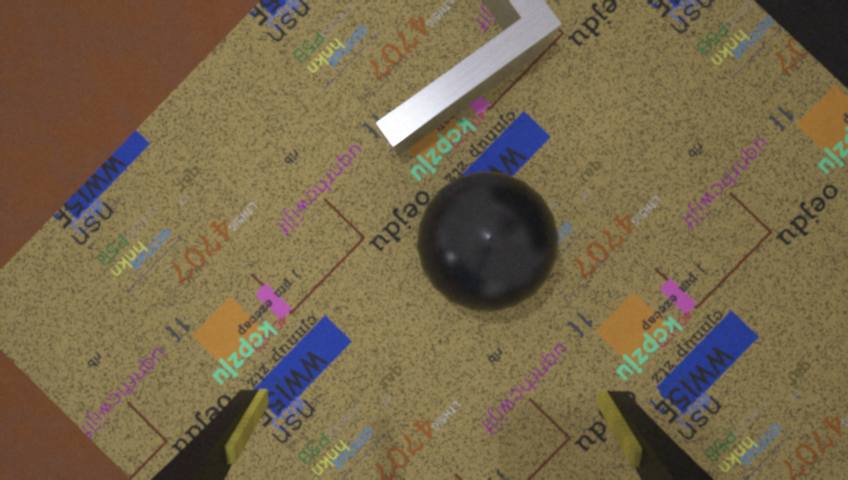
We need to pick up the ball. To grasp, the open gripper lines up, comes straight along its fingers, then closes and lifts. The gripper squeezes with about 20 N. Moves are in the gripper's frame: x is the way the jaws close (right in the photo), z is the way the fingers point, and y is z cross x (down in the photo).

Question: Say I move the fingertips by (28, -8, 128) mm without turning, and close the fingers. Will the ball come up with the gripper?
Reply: Yes
